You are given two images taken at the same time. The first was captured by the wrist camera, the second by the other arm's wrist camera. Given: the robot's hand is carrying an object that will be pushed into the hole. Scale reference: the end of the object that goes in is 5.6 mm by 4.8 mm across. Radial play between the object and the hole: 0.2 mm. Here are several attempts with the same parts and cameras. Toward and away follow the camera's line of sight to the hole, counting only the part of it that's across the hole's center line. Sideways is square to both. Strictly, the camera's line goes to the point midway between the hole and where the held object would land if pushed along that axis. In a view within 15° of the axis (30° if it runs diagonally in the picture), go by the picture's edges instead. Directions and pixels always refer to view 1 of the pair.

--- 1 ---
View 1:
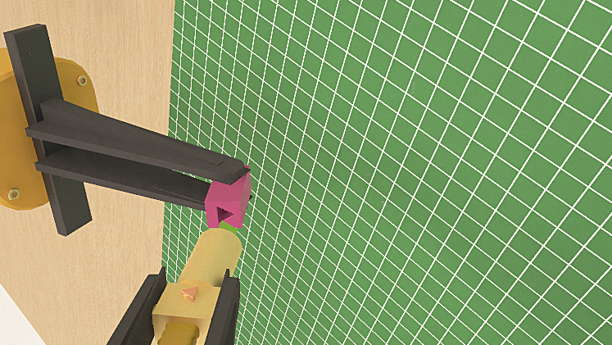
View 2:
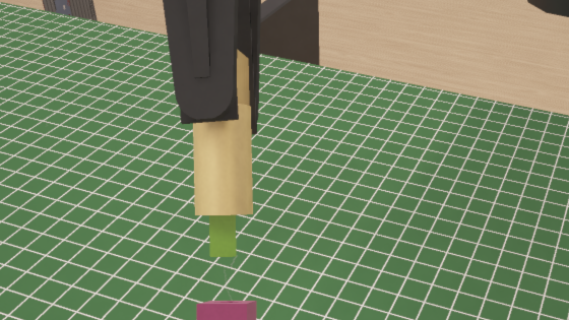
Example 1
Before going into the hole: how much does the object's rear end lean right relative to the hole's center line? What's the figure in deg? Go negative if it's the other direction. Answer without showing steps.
-5

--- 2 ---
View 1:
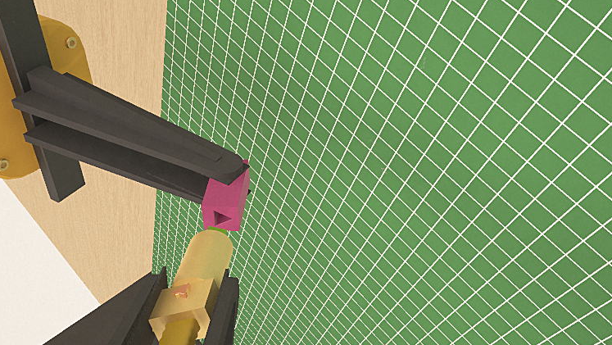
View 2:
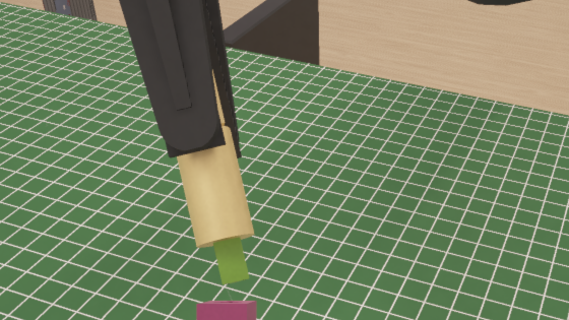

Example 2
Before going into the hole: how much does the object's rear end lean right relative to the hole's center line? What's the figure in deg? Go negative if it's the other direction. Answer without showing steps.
-3

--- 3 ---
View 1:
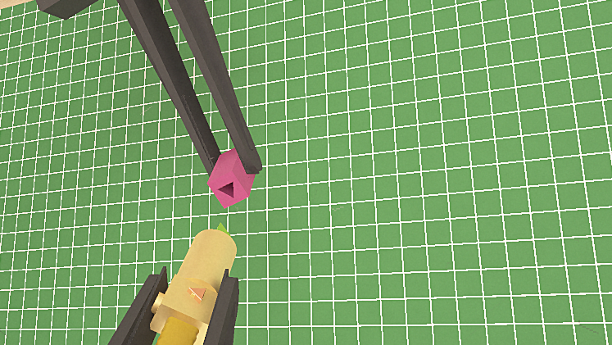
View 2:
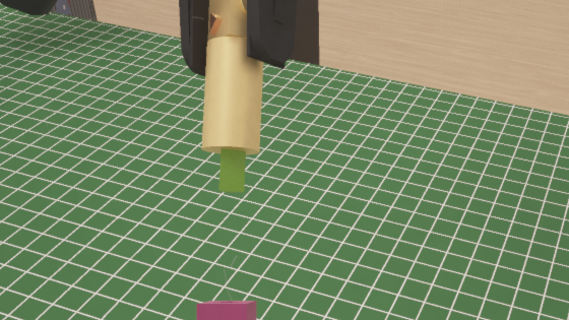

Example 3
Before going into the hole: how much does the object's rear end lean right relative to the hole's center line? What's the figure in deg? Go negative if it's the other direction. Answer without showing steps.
-2
